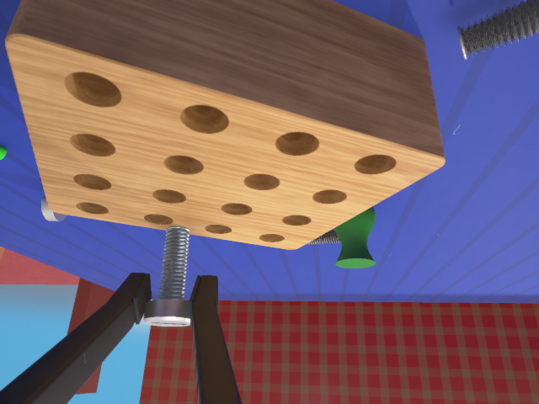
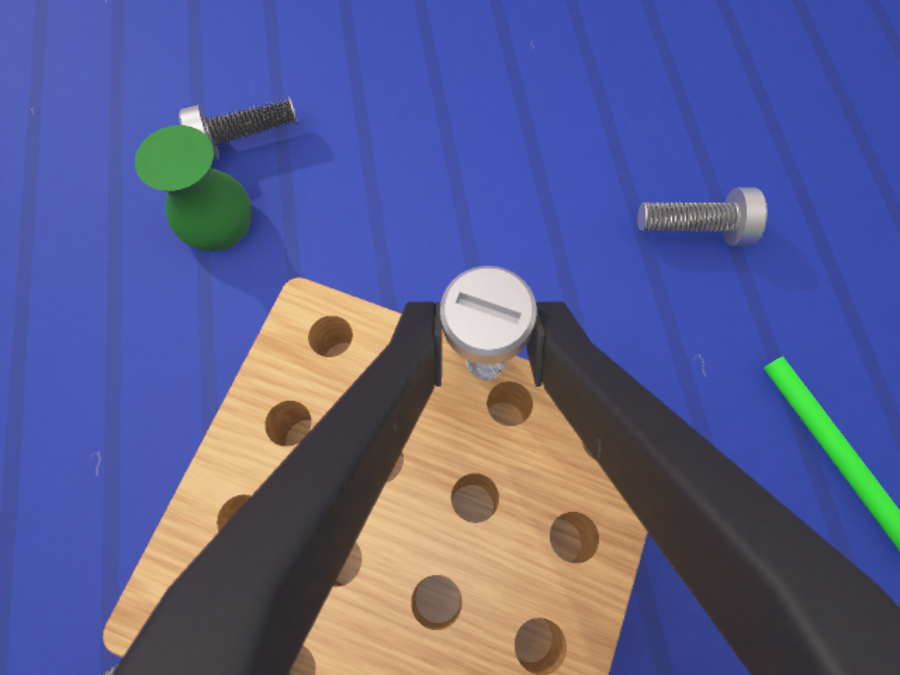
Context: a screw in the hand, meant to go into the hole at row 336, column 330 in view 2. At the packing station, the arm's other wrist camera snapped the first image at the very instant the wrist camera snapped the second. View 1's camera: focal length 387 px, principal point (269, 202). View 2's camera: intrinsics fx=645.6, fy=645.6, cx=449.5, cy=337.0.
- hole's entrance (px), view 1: (271, 238)
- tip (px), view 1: (178, 230)
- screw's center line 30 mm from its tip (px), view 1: (171, 302)
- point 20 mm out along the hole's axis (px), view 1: (270, 283)
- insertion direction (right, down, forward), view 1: [0.03, -0.91, 0.40]
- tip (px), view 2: (485, 361)
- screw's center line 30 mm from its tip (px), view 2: (487, 321)
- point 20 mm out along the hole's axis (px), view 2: (315, 305)
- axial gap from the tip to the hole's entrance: 0.4 mm
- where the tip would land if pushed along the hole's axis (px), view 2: (485, 362)
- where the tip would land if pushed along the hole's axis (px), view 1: (178, 229)

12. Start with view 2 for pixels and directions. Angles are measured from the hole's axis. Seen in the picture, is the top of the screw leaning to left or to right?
left

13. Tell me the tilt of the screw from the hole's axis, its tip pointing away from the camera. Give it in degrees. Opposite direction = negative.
1

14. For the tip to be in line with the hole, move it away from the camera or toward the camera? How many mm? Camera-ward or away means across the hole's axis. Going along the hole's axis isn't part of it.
away, 14.7 mm

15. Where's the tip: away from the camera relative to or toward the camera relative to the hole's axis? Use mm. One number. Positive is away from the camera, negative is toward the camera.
-14.7
